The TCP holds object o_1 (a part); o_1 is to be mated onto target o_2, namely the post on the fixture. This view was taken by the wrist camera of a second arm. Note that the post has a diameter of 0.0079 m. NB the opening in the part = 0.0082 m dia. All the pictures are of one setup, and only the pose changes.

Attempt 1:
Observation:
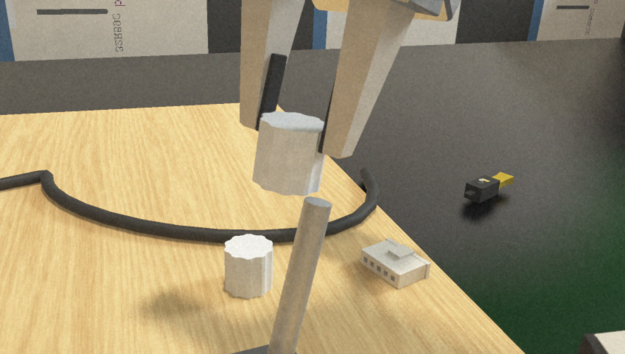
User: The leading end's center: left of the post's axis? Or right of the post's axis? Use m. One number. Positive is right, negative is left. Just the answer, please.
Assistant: -0.010

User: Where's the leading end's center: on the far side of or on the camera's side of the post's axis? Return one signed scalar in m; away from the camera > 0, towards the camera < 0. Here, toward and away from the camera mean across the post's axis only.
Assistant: 0.007

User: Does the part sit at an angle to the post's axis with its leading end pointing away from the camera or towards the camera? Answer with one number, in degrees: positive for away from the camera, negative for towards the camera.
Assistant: 7
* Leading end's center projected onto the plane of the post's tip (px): [285, 187]
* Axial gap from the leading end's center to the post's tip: 0.001 m

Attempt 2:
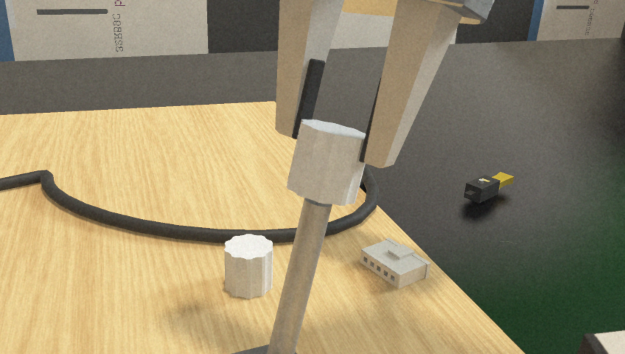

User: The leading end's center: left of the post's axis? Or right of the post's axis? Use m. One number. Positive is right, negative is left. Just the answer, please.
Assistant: 0.000

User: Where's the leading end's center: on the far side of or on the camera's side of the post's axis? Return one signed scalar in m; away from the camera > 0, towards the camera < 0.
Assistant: 0.000

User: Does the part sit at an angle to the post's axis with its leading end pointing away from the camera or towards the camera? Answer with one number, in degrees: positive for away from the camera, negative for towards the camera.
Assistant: 0
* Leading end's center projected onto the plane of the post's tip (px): [318, 201]
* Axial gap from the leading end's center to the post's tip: 0.003 m

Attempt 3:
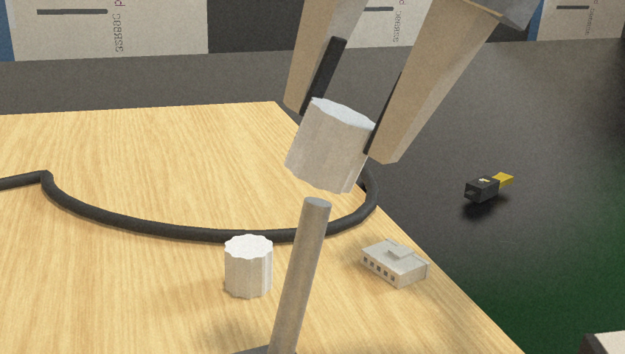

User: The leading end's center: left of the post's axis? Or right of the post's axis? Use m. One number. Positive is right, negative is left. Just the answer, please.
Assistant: -0.002

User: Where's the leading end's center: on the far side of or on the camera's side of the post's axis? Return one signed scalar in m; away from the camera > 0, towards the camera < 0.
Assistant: -0.004

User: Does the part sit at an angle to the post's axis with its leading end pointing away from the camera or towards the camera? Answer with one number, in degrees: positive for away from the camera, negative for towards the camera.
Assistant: 5
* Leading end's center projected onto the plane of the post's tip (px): [310, 203]
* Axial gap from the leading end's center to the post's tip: 0.008 m

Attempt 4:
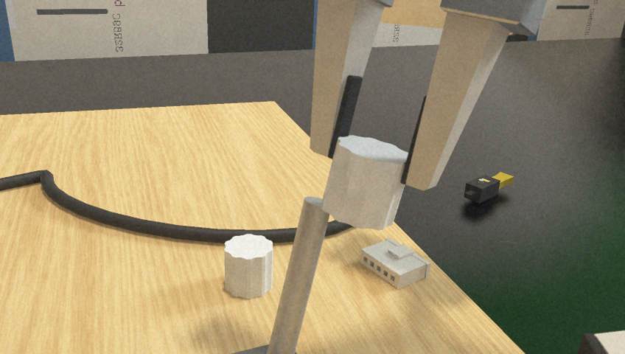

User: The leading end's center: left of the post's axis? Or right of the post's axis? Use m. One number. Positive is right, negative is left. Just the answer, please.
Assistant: 0.011

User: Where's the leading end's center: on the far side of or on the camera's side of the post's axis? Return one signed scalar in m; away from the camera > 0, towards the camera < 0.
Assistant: -0.005

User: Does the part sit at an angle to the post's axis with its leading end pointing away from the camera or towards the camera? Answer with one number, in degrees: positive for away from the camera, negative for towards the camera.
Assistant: 6
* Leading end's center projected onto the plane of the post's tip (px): [355, 216]
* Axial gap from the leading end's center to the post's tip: 0.001 m

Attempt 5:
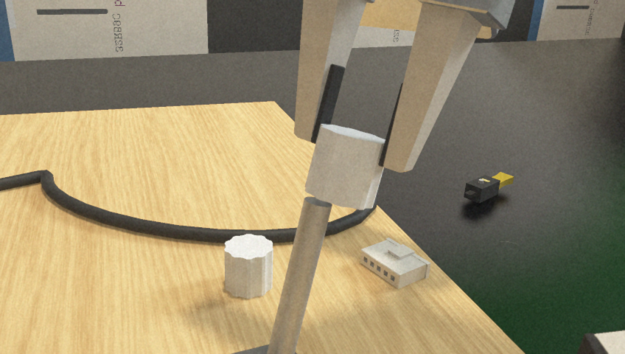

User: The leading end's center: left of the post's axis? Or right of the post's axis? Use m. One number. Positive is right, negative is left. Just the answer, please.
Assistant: 0.005

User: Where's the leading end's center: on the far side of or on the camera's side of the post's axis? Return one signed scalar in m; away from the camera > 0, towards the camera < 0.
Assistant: 0.001

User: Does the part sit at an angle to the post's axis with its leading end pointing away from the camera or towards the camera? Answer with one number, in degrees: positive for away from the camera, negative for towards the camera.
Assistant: -2
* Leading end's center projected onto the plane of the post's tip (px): [336, 205]
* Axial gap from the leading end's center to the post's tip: 0.002 m

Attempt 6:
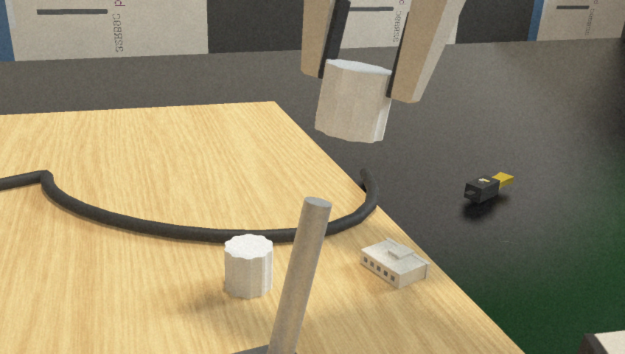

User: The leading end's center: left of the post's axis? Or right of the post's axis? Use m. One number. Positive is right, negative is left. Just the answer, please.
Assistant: 0.003

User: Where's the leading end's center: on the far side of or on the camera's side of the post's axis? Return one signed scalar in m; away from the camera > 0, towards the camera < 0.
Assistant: 0.007

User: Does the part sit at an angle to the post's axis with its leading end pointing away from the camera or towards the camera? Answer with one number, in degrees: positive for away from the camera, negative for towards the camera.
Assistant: 6
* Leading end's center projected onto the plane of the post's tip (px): [331, 197]
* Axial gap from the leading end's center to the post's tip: 0.020 m
